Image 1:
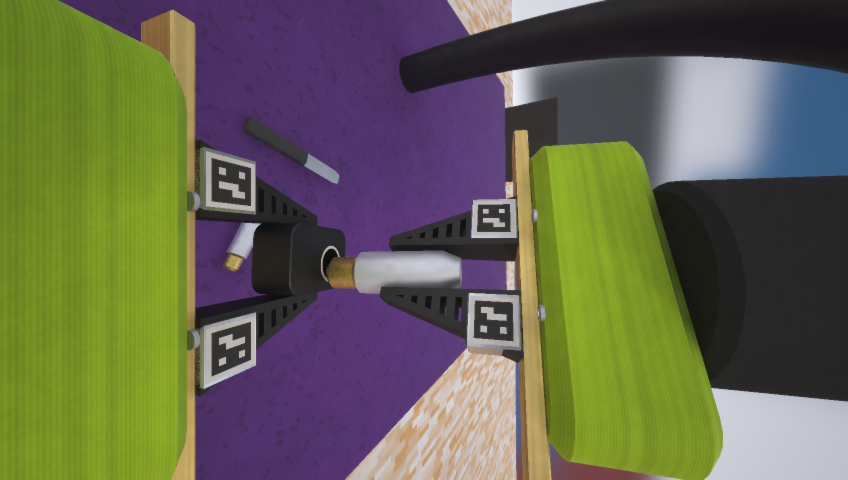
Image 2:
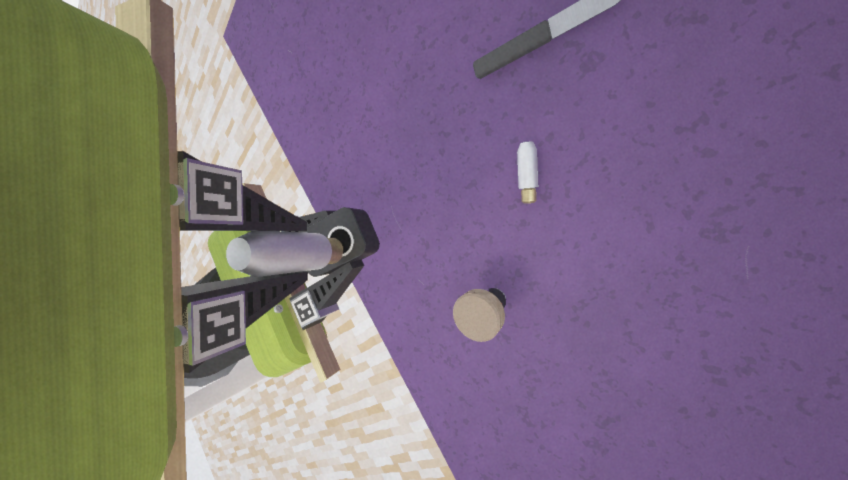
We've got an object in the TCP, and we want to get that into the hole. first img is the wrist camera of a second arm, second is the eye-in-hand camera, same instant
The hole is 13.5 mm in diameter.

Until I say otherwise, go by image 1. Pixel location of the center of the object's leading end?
(331, 272)
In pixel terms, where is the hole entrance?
(330, 263)
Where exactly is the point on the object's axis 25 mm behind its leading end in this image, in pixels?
(388, 272)
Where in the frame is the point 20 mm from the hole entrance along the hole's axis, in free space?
(373, 264)
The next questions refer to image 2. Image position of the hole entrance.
(340, 241)
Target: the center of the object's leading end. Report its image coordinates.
(334, 250)
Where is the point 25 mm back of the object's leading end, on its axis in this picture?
(299, 251)
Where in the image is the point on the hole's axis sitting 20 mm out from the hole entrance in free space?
(314, 242)
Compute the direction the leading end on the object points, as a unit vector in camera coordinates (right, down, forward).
[0.31, 0.01, 0.95]
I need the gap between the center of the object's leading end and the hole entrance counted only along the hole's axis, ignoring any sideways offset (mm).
3
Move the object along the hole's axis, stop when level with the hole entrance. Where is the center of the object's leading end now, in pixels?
(337, 250)
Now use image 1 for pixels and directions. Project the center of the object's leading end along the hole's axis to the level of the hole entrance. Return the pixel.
(326, 272)
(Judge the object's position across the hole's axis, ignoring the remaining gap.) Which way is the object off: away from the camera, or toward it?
toward
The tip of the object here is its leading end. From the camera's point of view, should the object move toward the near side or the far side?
Toward the far side.
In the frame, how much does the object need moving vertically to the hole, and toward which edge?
4 mm, toward the top edge
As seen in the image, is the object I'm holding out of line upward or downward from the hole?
downward
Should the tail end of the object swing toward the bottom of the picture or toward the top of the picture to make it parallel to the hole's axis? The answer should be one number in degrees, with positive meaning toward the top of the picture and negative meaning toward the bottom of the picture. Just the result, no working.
-2
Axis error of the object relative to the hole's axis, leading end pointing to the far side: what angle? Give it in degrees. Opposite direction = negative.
-1
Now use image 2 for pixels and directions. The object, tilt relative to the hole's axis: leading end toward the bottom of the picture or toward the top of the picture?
Down
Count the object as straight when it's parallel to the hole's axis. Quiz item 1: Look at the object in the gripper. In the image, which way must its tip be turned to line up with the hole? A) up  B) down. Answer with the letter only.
A
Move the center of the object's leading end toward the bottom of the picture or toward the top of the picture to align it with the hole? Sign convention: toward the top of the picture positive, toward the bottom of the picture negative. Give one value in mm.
5
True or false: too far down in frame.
True
